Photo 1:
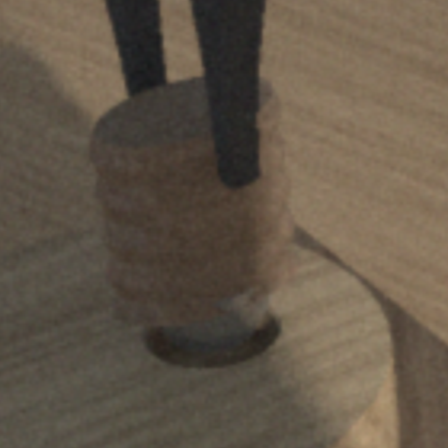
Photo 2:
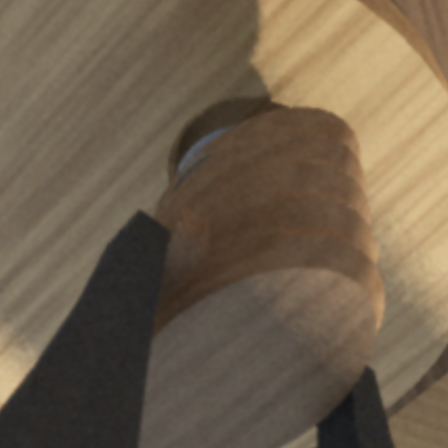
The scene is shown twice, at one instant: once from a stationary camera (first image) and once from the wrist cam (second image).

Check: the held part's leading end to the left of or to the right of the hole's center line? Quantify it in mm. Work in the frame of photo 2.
0.0 mm
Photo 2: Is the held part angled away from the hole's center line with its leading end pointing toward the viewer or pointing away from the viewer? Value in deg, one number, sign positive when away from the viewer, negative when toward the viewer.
0
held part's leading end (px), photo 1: [212, 329]
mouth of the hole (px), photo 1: [212, 330]
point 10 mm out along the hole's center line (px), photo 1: [206, 288]
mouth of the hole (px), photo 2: [253, 175]
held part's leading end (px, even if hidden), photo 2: [253, 175]
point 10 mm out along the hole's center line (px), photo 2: [251, 206]
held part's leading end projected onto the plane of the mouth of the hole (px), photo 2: [253, 175]
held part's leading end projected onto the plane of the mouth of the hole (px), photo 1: [212, 330]
